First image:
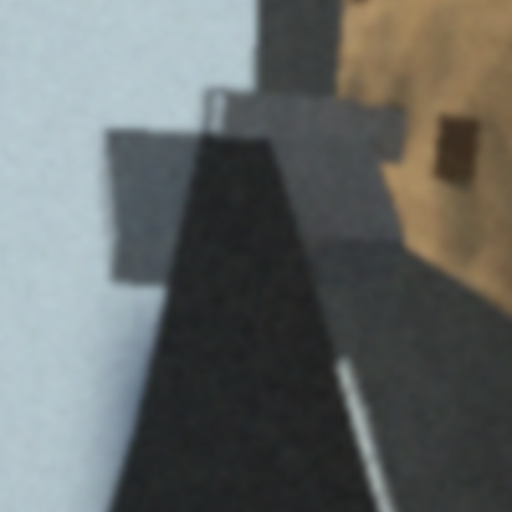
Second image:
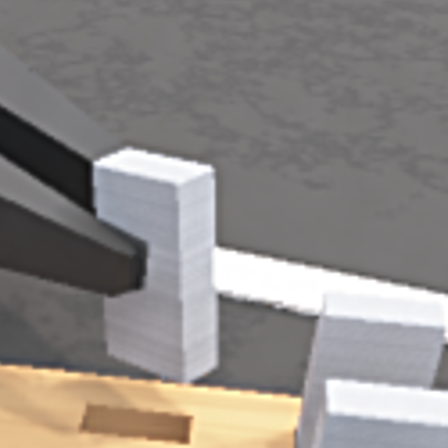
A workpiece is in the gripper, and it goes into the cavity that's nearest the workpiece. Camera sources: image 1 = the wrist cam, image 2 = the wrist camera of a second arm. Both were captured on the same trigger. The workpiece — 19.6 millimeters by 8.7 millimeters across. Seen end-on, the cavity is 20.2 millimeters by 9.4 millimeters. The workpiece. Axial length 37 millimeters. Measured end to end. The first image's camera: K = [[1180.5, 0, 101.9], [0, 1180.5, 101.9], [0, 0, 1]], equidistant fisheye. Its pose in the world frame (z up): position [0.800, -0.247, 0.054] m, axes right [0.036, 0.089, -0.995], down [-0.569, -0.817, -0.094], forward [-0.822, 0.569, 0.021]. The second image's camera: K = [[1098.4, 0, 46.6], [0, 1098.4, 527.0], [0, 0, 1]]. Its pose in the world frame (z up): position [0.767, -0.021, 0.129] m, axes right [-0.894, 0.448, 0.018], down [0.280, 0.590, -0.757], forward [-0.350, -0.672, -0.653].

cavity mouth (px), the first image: (455, 151)
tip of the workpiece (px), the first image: (381, 207)
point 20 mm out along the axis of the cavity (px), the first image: (307, 137)
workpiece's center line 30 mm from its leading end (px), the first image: (159, 205)
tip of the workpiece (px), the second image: (161, 362)
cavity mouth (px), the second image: (136, 423)
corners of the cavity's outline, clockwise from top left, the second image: (86, 403), (193, 415), (189, 444), (79, 431)
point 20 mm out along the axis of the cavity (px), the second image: (144, 329)
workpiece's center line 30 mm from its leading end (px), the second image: (153, 205)
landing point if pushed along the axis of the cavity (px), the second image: (157, 400)
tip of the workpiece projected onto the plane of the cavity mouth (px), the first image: (442, 212)
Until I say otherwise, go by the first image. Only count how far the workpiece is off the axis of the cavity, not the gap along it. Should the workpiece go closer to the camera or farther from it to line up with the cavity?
Closer
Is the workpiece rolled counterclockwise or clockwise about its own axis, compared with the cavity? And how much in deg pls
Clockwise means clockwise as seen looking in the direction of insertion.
clockwise, 38°
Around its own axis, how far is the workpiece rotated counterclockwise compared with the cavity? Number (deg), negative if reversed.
-38
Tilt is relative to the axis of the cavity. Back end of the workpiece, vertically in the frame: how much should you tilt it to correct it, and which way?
4°, up
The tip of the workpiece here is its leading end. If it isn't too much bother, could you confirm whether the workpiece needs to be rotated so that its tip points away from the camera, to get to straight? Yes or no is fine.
No
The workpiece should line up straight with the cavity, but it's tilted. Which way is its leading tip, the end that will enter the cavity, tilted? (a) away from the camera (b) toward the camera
a
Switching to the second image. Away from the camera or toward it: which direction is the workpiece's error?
Away from the camera.
